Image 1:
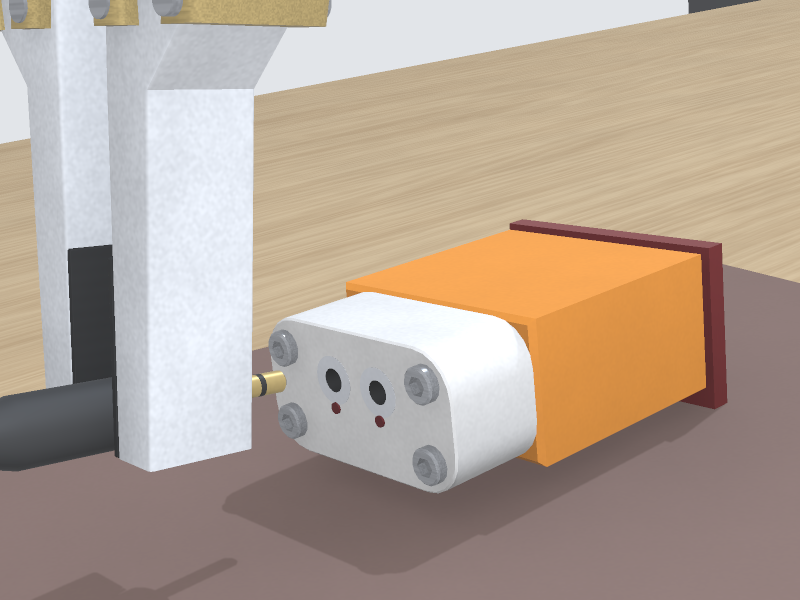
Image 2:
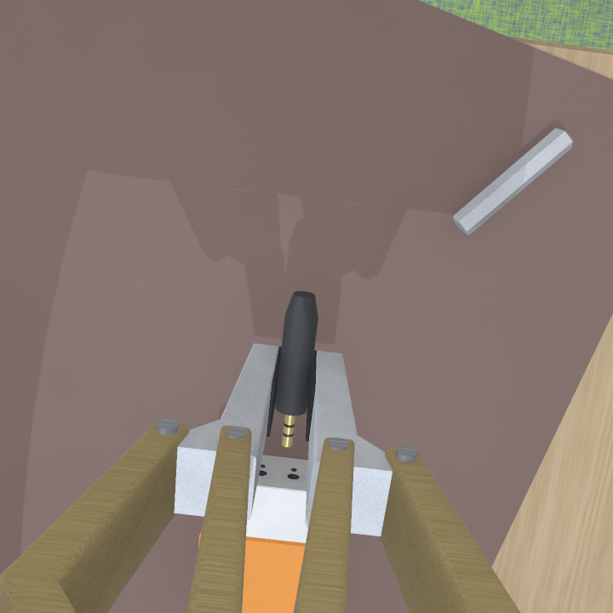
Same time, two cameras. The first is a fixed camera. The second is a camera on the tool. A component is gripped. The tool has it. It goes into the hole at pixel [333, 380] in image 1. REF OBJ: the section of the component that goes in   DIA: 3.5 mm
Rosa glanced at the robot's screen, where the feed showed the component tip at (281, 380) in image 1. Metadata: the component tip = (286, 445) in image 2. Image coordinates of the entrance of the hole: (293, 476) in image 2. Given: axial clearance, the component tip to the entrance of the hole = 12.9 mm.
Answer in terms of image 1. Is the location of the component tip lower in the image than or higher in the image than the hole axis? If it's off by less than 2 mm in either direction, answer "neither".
Higher

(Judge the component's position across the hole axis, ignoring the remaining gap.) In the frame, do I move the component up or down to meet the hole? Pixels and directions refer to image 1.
down

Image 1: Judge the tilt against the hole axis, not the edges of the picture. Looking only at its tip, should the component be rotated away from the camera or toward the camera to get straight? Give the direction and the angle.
Toward the camera, 3°

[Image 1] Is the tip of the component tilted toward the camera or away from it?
away

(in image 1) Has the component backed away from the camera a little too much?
No

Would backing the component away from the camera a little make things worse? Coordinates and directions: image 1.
No

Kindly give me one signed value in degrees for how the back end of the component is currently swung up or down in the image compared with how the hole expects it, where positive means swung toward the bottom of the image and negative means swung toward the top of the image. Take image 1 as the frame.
-7°
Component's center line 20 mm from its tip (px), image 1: (173, 401)
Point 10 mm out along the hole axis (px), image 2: (296, 449)
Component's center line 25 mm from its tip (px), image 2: (294, 377)
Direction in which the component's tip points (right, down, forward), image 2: [-0.11, 0.95, 0.30]
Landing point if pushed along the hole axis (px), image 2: (282, 481)
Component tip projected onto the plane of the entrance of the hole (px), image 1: (343, 357)

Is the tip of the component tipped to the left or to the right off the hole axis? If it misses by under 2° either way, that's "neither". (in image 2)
neither
